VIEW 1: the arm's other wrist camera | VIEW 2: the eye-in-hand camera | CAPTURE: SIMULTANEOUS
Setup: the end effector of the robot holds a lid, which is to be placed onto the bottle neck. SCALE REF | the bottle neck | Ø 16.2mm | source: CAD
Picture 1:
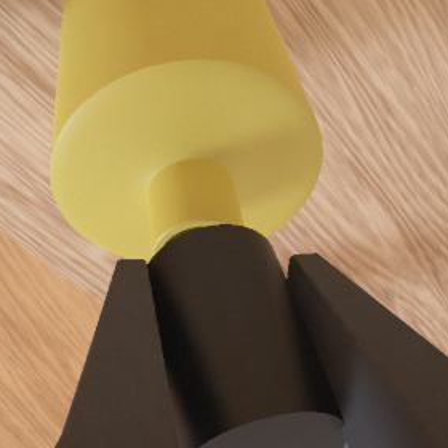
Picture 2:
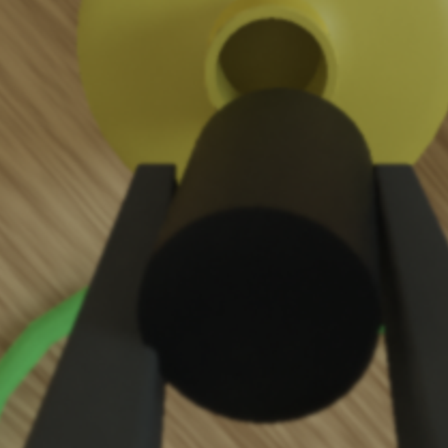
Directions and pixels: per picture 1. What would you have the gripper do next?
Tilt the lid's rear end 6.1 degrees to the left and 4.7 degrees away from the viewer, pivoting on its leading end. Shift the lid 0.9 mm to the left and 8.9 mm away from the viewer. Then push it straight on.
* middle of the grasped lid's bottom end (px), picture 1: (209, 274)
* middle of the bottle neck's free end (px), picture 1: (200, 253)
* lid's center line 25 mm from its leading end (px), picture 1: (252, 416)
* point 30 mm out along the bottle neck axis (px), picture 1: (222, 412)
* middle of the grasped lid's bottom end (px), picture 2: (281, 173)
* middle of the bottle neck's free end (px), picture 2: (271, 73)
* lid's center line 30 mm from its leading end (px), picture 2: (259, 310)
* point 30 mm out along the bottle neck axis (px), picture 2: (277, 136)
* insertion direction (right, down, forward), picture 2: [0.00, -0.19, 0.98]
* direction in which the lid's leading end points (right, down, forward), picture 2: [0.09, -0.29, 0.95]
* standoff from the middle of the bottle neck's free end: 11.8 mm
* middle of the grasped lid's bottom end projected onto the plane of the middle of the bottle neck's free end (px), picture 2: (278, 146)
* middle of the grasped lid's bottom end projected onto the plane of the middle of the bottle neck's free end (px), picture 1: (200, 216)
